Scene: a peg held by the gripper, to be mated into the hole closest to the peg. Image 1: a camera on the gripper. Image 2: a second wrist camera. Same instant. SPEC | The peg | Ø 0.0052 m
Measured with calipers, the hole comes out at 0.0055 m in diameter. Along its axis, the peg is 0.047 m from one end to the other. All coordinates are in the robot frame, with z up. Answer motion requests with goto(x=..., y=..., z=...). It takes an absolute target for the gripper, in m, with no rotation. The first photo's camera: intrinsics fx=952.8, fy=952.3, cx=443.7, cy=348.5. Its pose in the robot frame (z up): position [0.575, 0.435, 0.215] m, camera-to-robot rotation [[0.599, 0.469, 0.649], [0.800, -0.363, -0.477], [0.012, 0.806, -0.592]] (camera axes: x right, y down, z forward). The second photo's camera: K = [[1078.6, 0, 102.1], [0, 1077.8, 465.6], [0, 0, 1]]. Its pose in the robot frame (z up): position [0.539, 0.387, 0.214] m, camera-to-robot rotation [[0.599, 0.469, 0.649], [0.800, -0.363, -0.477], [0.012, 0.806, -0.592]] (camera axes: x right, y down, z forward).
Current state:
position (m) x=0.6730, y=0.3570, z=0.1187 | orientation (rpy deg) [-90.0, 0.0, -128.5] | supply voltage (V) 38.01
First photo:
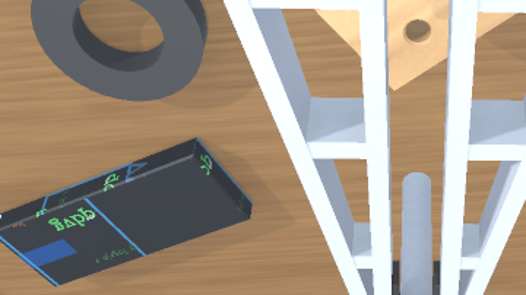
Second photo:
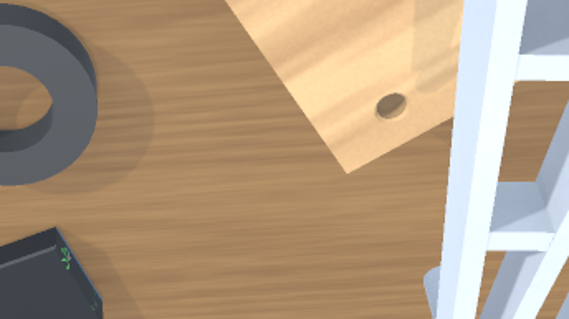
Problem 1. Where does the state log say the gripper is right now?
x=0.6730, y=0.3570, z=0.1187
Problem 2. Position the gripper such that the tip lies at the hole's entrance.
goto(x=0.6730, y=0.3570, z=0.0740)
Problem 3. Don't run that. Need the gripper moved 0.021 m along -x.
goto(x=0.6520, y=0.3570, z=0.1187)
